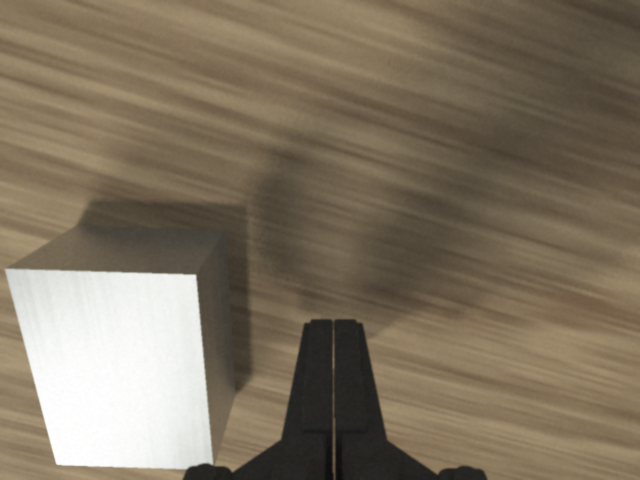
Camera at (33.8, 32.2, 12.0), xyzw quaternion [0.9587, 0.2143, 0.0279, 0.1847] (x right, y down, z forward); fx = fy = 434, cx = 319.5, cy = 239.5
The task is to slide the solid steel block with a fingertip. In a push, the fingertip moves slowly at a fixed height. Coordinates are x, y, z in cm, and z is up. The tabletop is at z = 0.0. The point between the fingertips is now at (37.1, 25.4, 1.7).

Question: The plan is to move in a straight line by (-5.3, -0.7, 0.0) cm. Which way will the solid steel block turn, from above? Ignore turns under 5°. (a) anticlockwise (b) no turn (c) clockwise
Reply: a

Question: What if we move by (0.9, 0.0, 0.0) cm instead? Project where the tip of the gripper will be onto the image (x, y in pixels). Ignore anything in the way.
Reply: (361, 366)

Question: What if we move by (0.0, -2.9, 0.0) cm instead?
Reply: (292, 426)
